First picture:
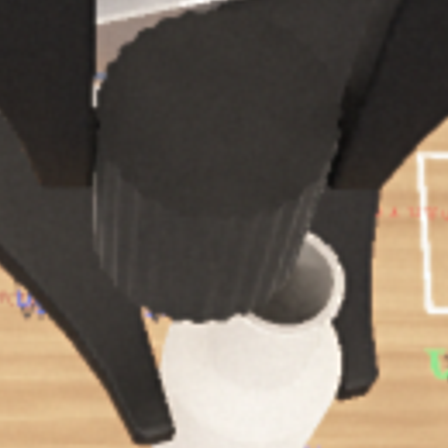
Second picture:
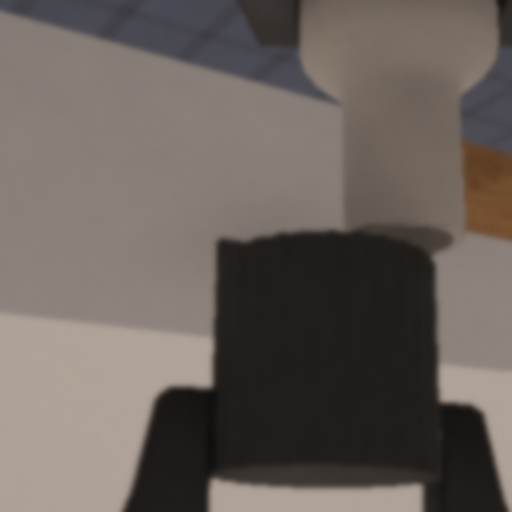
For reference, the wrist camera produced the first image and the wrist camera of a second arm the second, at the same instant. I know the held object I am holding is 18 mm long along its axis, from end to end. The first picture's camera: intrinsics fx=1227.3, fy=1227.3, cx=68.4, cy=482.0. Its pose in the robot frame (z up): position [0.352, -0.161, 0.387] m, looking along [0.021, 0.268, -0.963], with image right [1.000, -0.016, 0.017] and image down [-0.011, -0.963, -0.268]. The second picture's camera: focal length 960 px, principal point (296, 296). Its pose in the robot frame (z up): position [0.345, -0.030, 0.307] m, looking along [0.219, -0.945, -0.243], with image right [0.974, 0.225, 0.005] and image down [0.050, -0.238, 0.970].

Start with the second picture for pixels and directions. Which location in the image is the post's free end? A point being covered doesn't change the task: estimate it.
(404, 242)
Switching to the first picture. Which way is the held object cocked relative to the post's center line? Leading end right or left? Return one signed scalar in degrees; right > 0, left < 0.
+1.4
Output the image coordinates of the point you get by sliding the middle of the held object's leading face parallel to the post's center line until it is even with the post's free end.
(192, 249)
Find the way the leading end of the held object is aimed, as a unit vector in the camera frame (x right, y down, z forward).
[0.01, 0.30, 0.95]
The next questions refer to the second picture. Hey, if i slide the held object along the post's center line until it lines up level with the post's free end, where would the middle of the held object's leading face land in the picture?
(325, 224)
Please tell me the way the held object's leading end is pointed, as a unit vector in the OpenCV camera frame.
[0.01, -0.96, 0.28]
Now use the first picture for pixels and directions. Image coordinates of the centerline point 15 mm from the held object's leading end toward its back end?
(213, 136)
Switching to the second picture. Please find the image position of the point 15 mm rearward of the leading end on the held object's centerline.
(324, 437)
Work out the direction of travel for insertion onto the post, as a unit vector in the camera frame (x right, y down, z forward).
[0.00, -0.97, 0.26]
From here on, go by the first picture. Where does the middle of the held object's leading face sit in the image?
(197, 229)
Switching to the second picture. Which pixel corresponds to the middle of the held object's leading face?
(325, 267)
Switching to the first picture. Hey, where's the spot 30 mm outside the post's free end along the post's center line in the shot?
(358, 96)
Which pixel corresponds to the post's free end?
(284, 280)
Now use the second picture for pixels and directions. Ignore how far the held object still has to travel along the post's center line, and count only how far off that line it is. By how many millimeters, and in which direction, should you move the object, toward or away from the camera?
5.7 mm away from the camera
